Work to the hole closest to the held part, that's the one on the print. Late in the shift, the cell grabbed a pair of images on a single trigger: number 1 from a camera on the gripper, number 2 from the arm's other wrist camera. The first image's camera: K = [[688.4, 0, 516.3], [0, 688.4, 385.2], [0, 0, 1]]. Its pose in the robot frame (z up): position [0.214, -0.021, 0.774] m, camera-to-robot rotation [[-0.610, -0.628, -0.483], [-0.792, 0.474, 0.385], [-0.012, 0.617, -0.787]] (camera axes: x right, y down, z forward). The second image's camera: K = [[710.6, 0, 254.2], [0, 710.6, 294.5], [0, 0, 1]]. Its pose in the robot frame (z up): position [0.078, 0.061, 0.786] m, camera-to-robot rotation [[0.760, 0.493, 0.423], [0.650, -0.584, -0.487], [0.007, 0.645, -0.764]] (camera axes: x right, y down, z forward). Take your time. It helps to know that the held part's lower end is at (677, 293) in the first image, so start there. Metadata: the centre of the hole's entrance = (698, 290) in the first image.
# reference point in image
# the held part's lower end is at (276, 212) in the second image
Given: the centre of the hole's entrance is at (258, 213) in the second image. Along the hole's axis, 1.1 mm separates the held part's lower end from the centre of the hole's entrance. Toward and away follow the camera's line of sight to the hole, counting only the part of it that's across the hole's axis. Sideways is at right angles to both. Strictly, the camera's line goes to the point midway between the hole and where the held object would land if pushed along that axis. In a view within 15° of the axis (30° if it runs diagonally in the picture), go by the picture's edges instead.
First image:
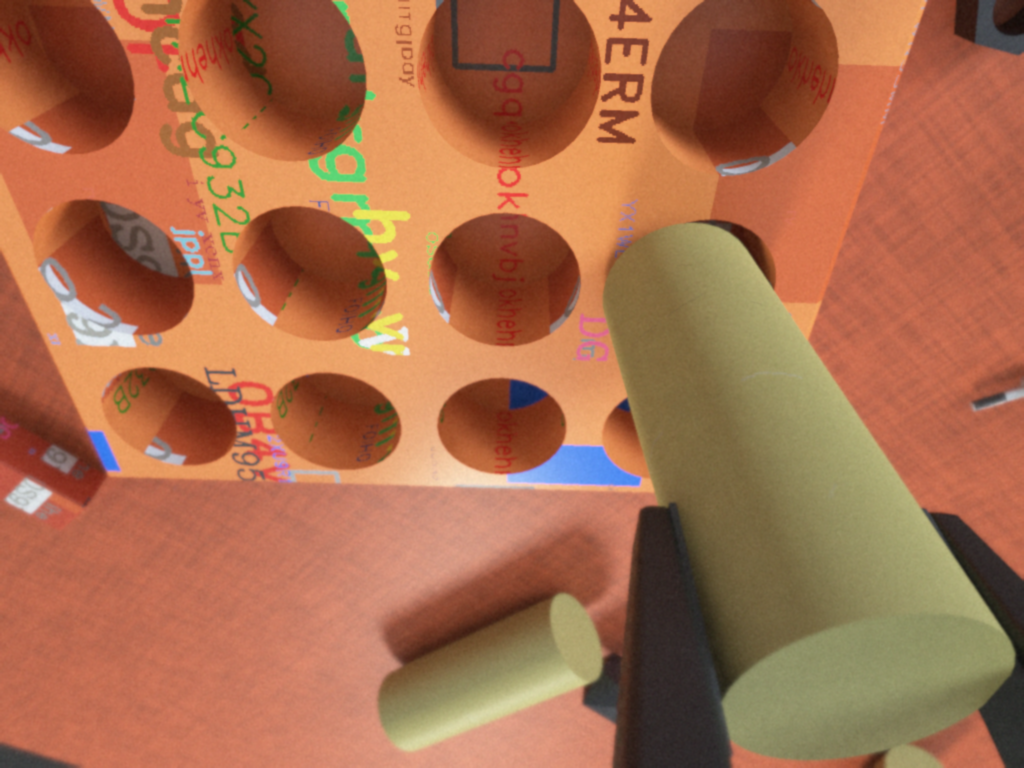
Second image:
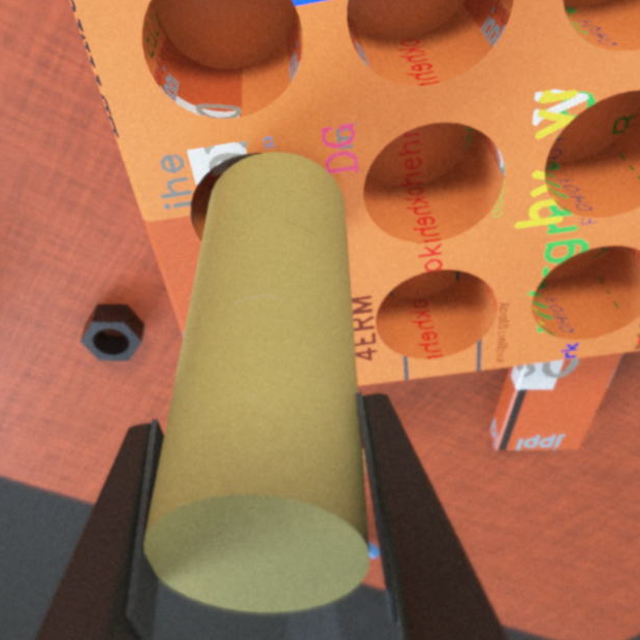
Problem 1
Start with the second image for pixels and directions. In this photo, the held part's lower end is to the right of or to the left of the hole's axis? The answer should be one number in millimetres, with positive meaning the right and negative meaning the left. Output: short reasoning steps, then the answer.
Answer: Tip at (276, 212), hole at (258, 213)
Gap along the axis ≈ 1.1 mm
Pushed straight in, it lands at (276, 209)
Its miss has a component of 18.8 px to the right
Scale that way ≈ 4.44 px/mm
Offset = 18.8 / 4.44 = 4.2 mm
Final answer: 4.2
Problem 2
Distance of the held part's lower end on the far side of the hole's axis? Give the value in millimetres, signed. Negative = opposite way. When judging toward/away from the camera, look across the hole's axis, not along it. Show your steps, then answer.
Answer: The second image: tip at (276, 212), hole at (258, 213)
The first image: tip at (677, 293), hole at (698, 290)
Let g be the gap along the axis, d the offset away from the second image's camera, and s the offset to the right in the second image
s ≈ 4.2 mm
In the second image it looks -0.1 mm out along the axis: 0.55 g + 0.83 d - 0.02 s = -0.1
In the first image it looks -0.9 mm out along the axis: 0.54 g - 0.68 d - 0.49 s = -0.9
Solving: g = 1.2 mm, d = -0.8 mm
Final answer: -0.8
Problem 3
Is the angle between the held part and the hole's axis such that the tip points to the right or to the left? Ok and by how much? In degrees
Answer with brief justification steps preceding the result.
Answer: Tip at (276, 212)
50 mm back along its center line: (266, 377)
If it were straight, that would be at (286, 376)
The difference has a component of 19.2 px to the left
At about 5.89 px/mm, that's 19.2 / 5.89 = 3.3 mm
Its back end leans asin(3.3 / 50) = 4° that way, so its tip points to the right
Final answer: 4° right
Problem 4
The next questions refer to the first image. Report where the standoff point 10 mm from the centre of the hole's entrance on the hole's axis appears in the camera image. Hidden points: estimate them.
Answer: (708, 316)
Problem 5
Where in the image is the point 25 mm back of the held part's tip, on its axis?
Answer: (712, 368)
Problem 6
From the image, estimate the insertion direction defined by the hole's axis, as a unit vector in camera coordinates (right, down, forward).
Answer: [0.01, -0.62, 0.79]
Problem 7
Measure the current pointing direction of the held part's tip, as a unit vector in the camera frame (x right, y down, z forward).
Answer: [-0.05, -0.62, 0.78]
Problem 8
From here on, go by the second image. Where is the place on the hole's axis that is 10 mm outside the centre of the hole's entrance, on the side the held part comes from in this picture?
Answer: (258, 239)
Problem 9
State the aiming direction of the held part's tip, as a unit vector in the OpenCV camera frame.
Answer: [0.06, -0.65, 0.76]
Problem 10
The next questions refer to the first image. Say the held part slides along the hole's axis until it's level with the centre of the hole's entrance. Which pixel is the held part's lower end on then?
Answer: (676, 290)
